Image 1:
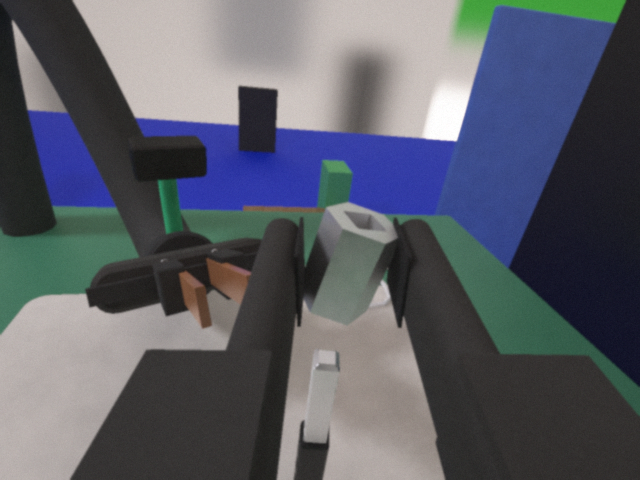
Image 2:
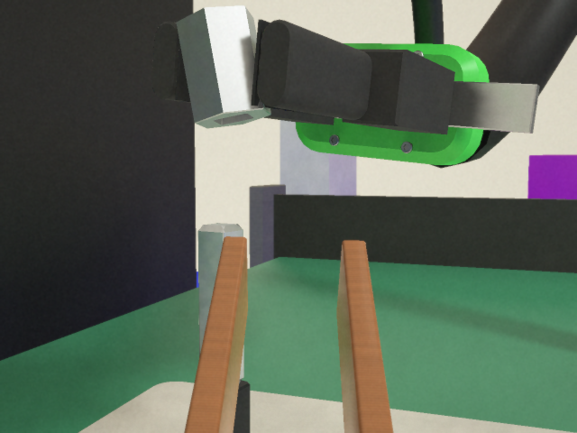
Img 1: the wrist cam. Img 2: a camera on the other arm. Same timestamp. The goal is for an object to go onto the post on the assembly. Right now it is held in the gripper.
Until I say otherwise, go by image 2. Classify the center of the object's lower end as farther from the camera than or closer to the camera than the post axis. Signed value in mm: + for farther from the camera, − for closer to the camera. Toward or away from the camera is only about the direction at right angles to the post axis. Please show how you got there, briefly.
Image 2: lower end at (233, 119), post at (220, 224)
Image 1: lower end at (332, 299), post at (327, 357)
Let g be the gap along the axis, d the offset away from image 2's camera, and s the offset to the right in image 2
s ≈ 3.9 mm
In image 2 it looks 29.7 mm out along the axis: 1.0 g + 0.09 d = 29.7
In image 1 it looks -1.4 mm across the axis (right is positive): 0.69 d - 0.72 s = -1.4
Solving: g = 29.5 mm, d = 2.0 mm
=> 2.0
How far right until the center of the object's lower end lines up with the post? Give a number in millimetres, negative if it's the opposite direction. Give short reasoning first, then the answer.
Lower end at (233, 119), post at (220, 224)
Gap along the axis ≈ 29.6 mm
Pushed straight on, it lands at (234, 223)
Its miss has a component of 13.8 px right
Scale that way ≈ 3.53 px/mm
Offset = 13.8 / 3.53 = 3.9 mm
=> -3.9
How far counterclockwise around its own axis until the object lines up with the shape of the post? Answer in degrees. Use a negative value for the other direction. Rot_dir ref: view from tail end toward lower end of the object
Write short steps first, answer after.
Across its lower end, its midline runs from (200, 126) to (267, 112)
Matched to the post, that would run from (207, 127) to (262, 110)
So it's rolled about 23° counterclockwise
=> -23
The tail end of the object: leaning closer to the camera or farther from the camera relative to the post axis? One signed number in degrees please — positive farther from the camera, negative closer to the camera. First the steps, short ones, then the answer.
If it were straight, the object would be seen about 94° from end-on
It's seen about 100° from end-on
Its tail end leans 100 - 94 = 6° farther from the camera, so its lower end points closer to the camera
=> 6
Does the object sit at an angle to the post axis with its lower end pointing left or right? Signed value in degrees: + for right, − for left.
10
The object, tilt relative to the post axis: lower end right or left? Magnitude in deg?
Right, 10°
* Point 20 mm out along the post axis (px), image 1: (334, 315)
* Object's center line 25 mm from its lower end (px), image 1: (360, 232)
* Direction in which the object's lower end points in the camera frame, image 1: [-0.30, 0.84, 0.45]
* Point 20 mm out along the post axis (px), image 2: (220, 153)
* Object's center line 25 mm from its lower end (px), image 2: (218, 32)
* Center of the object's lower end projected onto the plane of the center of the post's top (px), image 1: (321, 365)
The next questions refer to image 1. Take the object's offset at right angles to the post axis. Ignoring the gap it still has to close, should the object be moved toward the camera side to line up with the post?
No
